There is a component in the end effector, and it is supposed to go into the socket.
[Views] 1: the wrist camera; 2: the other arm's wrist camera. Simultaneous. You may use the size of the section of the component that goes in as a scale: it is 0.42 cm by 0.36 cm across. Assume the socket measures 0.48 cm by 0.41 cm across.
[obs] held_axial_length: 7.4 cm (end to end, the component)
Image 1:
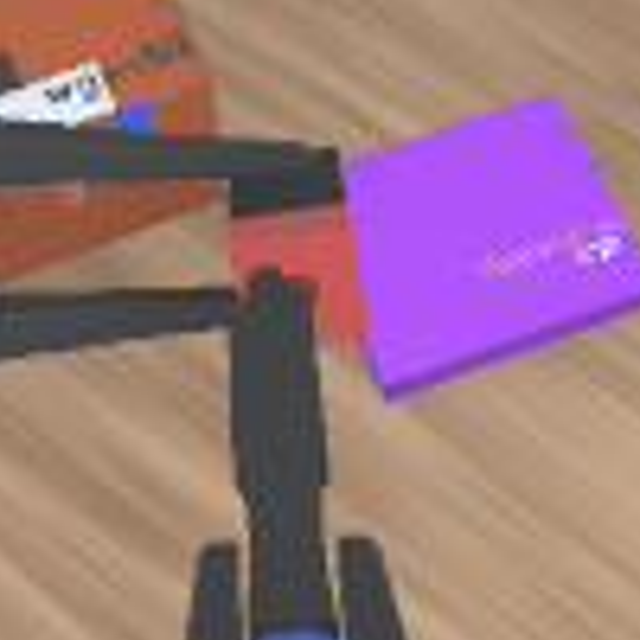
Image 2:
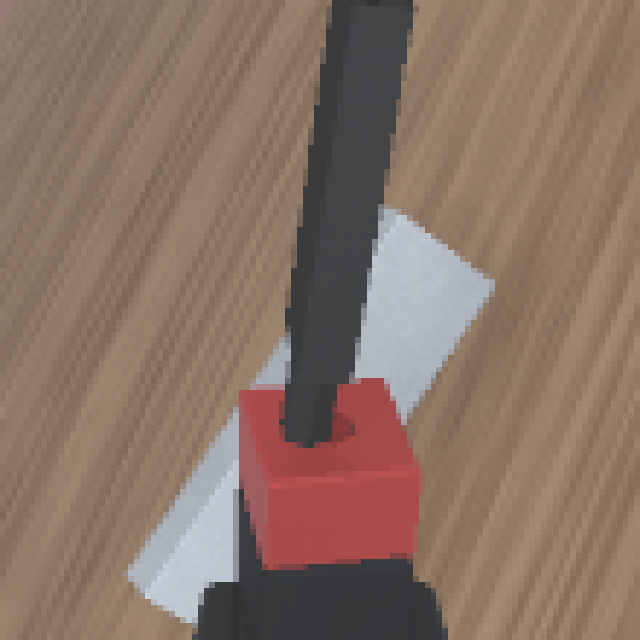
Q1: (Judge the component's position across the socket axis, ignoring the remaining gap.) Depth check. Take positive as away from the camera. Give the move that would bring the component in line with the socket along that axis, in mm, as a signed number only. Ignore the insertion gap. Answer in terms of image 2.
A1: +3.5
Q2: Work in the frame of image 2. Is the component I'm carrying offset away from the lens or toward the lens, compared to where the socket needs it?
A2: It's offset toward the lens.
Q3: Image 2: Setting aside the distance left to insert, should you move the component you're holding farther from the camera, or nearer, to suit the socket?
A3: Farther
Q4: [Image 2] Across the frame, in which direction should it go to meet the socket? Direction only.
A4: right
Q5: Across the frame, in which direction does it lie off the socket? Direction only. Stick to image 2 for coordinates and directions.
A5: left
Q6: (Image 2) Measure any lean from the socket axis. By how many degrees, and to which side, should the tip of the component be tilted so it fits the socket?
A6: 5° to the right
